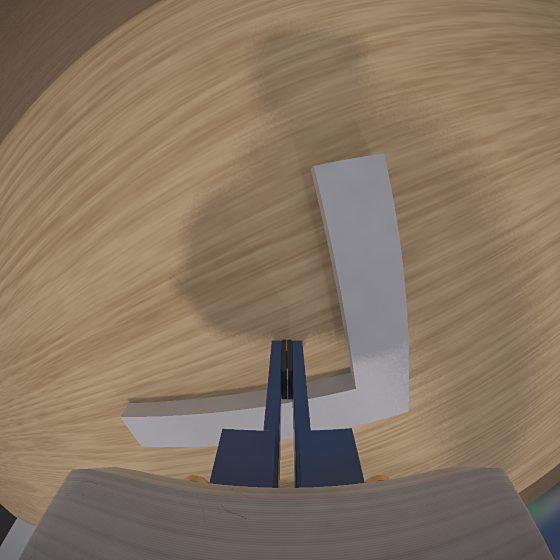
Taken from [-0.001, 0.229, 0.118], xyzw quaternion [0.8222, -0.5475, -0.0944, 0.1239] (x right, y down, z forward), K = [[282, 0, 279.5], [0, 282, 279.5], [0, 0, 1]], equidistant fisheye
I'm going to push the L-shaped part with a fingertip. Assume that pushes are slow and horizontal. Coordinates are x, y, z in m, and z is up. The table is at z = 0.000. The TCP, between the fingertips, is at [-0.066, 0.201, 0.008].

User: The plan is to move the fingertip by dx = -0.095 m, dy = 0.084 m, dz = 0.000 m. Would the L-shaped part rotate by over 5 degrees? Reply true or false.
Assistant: false

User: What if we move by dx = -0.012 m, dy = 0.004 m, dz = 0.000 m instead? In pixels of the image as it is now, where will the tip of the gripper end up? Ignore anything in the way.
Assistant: [269, 369]
